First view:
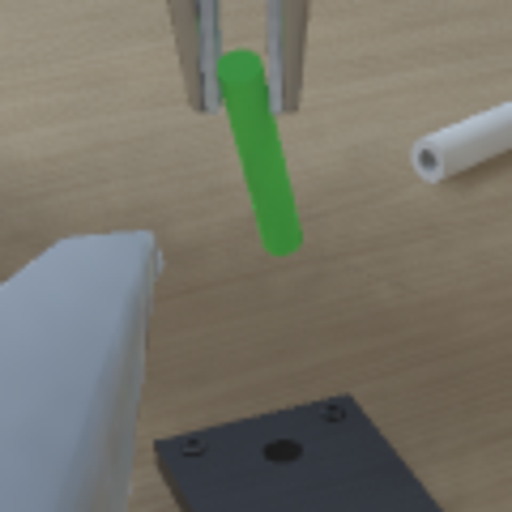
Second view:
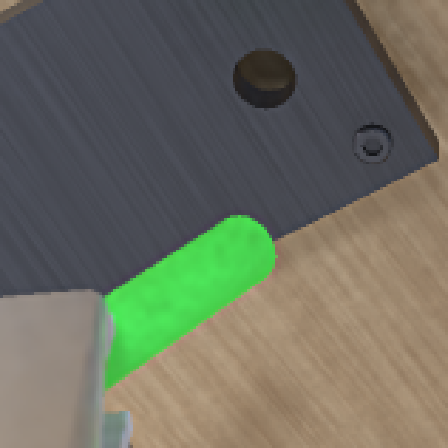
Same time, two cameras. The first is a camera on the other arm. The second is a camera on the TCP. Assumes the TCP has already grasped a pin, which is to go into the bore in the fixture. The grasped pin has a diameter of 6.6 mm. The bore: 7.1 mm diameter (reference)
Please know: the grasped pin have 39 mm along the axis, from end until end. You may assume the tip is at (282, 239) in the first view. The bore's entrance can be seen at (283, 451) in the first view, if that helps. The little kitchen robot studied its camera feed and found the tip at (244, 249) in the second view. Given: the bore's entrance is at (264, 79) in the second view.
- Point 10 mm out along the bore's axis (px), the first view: (281, 403)
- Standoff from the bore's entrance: 40.7 mm

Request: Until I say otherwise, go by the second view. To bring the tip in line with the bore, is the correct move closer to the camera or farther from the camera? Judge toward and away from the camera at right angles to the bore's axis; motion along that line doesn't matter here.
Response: Closer
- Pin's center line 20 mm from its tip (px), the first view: (261, 156)
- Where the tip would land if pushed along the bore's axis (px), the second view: (277, 88)
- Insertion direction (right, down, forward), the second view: [0.01, -0.43, 0.90]
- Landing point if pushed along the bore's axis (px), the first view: (290, 446)

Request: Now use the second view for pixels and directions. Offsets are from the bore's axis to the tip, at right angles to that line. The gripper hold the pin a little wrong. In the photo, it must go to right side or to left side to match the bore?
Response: Left side

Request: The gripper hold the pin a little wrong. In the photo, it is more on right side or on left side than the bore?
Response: Right side

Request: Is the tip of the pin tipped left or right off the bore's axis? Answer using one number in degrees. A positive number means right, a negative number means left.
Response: 25
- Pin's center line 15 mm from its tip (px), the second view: (159, 307)
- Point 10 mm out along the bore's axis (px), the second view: (256, 113)
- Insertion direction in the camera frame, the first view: [-0.02, 0.86, 0.52]
